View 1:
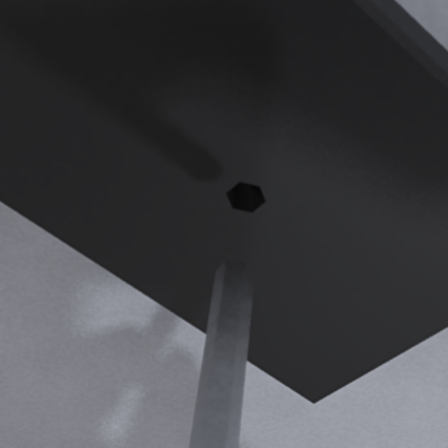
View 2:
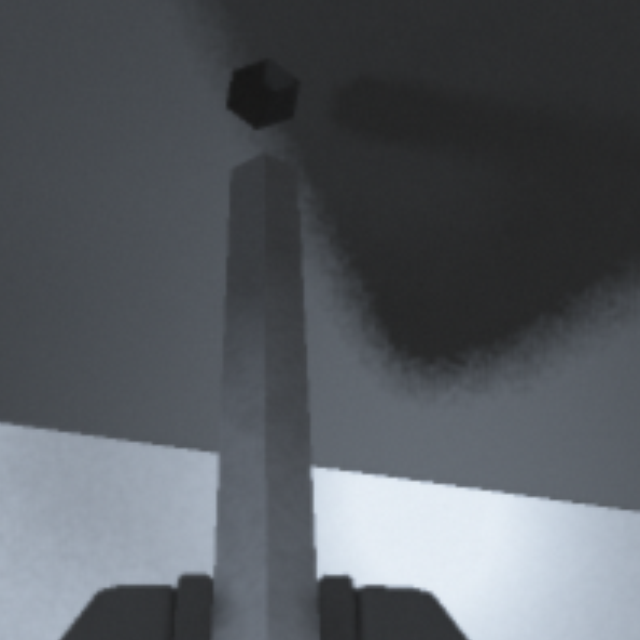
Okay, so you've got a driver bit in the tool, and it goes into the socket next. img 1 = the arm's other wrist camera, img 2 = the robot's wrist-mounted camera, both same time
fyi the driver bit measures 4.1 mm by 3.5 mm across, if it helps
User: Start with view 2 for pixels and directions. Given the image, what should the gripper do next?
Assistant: Turn the driver bit 9 degrees clockwise, as seen from its rear end. Then slide it straight in.

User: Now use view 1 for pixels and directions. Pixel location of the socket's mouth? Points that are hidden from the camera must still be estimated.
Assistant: [245, 197]

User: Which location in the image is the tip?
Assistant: [235, 271]

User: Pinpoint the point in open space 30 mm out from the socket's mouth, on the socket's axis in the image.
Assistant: [219, 416]

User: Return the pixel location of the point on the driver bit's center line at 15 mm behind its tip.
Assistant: [220, 389]

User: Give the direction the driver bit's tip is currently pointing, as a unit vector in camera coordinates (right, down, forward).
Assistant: [0.10, -0.62, 0.78]

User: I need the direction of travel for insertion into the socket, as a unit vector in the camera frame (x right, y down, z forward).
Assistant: [0.10, -0.62, 0.78]

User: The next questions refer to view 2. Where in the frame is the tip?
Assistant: [263, 185]

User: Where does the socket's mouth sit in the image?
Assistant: [262, 94]

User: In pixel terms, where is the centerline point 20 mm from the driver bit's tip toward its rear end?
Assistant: [264, 416]

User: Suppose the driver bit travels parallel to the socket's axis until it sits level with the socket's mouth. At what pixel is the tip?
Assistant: [263, 91]

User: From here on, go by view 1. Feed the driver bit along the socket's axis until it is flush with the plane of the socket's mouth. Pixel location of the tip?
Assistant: [244, 198]
